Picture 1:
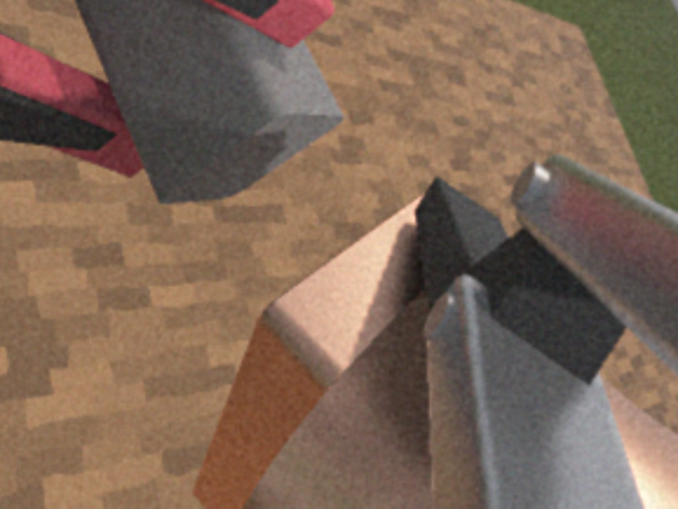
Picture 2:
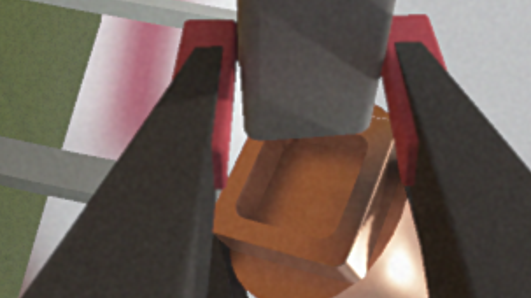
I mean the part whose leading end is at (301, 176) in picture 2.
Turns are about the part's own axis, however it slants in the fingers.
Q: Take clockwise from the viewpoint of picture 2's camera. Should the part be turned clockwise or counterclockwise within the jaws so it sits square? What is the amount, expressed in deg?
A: counterclockwise, 29°

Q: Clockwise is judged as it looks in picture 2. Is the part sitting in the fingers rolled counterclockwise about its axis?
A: no

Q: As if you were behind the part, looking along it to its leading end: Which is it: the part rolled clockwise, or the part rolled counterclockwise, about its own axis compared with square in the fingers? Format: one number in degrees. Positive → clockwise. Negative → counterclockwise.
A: -29

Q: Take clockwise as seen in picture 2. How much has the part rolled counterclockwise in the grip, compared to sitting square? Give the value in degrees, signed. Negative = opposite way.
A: -29
